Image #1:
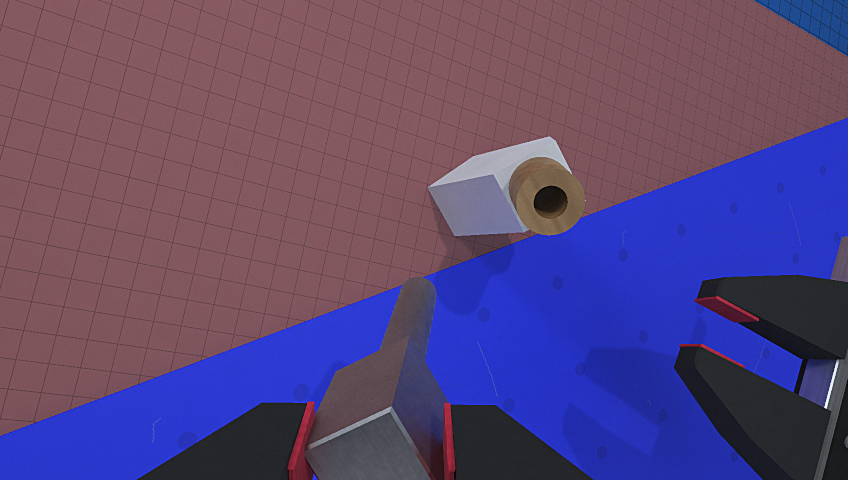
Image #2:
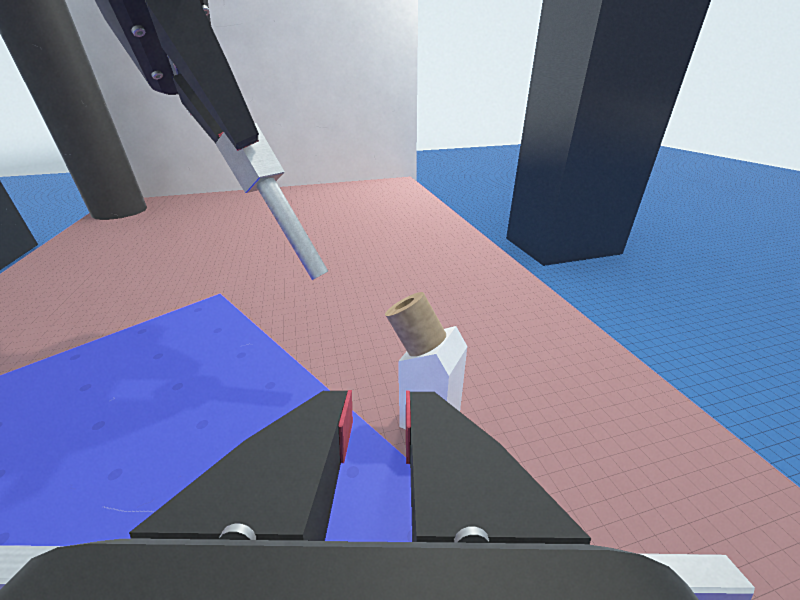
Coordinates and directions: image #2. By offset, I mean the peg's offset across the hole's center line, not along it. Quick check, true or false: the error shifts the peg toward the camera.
False
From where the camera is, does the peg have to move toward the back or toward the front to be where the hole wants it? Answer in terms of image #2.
front
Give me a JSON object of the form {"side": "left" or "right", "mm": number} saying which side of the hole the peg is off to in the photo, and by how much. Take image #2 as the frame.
{"side": "left", "mm": 29.2}
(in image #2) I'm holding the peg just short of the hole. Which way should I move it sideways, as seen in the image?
Right.
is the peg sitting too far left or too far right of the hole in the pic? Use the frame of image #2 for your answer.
too far left
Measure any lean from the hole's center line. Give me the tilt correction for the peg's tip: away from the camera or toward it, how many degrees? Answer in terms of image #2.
Away from the camera, 3°
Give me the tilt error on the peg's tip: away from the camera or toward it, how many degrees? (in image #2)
Toward the camera, 3°
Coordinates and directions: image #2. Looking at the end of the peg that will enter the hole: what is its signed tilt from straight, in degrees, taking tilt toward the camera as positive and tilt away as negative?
3°
